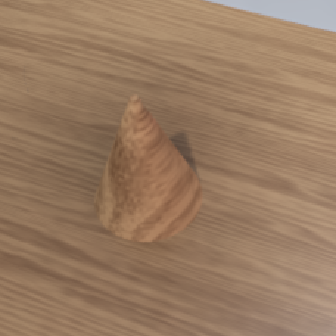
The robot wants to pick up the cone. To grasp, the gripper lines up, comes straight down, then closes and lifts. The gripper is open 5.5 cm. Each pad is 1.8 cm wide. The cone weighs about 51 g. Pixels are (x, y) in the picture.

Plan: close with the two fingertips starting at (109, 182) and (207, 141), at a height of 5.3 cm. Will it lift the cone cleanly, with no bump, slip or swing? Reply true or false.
false
